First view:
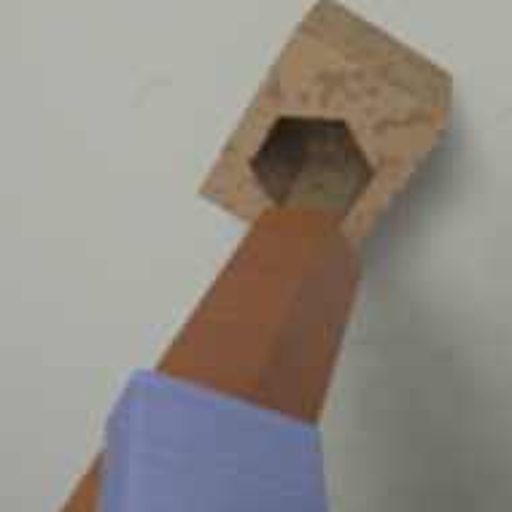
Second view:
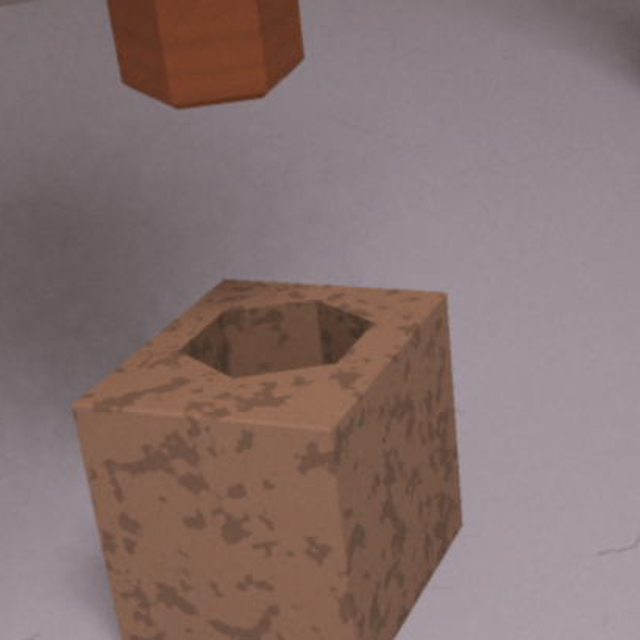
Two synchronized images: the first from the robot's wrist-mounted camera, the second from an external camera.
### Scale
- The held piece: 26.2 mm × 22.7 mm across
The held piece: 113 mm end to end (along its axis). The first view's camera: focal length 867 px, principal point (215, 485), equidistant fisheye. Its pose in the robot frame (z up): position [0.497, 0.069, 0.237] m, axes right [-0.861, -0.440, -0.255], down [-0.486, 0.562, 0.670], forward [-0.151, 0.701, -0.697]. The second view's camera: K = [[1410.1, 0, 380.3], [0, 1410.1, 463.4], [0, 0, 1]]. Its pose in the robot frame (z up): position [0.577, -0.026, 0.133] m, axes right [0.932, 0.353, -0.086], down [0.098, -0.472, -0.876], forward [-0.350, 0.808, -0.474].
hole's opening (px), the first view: (311, 169)
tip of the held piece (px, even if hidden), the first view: (298, 261)
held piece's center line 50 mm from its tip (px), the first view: (240, 380)
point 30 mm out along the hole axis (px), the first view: (287, 223)
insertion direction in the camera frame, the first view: [0.26, -0.67, 0.70]
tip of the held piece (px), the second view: (214, 78)
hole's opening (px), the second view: (276, 336)
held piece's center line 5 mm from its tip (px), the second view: (209, 44)
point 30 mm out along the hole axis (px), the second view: (251, 144)
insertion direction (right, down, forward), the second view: [0.09, 0.88, 0.47]
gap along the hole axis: 39 mm
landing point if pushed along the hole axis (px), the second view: (250, 331)
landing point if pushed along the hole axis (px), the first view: (327, 185)
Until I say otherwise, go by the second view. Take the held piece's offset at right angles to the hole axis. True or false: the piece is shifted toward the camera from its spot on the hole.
False
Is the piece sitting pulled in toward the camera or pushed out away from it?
Pushed out away from the camera, 4 mm.
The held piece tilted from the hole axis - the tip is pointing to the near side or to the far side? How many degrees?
far side, 7°
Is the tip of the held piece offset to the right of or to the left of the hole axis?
left
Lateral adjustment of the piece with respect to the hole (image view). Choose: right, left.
Right
